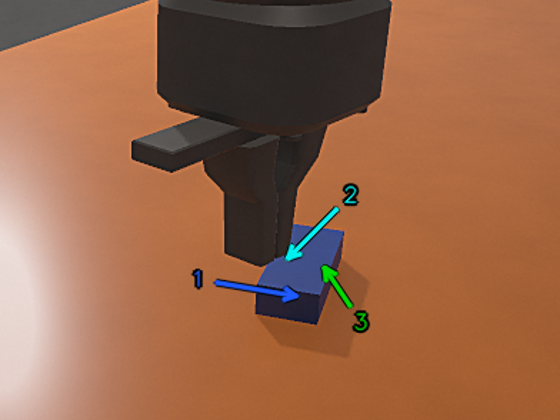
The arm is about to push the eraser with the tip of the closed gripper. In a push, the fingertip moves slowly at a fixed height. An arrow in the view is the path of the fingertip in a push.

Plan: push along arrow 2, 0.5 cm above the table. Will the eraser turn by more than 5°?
Yes.
